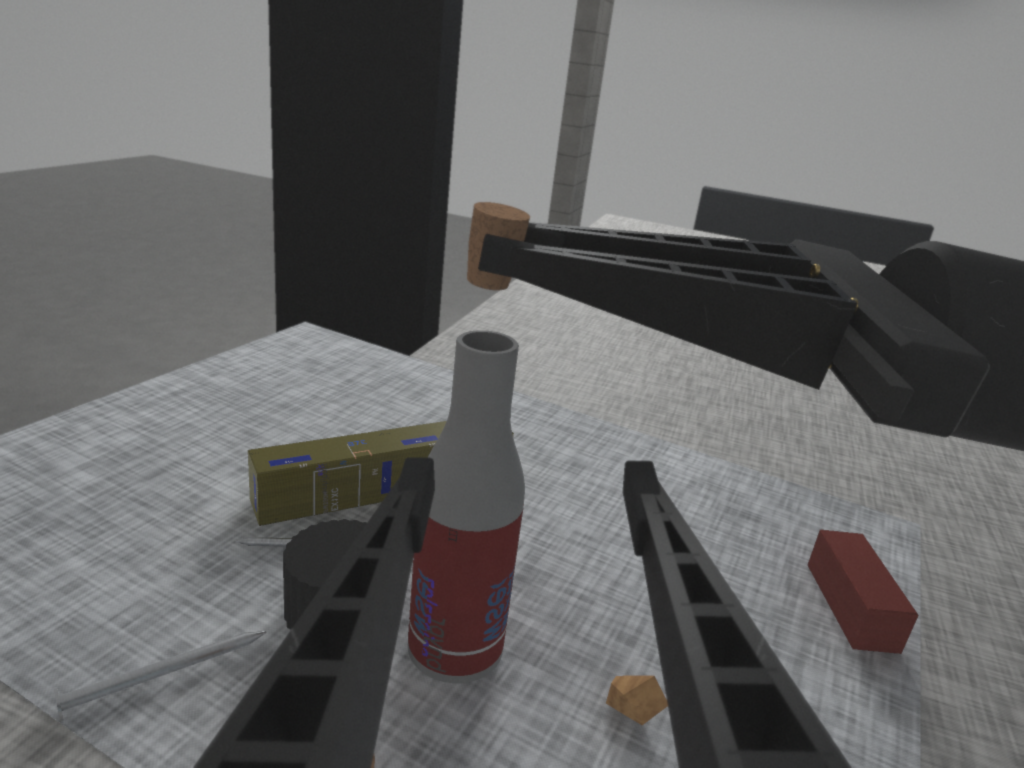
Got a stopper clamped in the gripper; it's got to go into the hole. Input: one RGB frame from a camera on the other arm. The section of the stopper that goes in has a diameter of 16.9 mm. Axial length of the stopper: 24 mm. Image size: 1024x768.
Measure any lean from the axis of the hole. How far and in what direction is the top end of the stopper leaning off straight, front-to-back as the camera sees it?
2° toward the camera
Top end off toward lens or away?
toward
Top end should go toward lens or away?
away
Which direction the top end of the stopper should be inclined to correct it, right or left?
It should be inclined to the left.
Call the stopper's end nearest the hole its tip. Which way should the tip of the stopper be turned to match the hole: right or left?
Right
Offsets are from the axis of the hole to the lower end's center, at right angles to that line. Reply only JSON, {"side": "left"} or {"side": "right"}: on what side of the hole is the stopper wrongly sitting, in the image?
{"side": "left"}
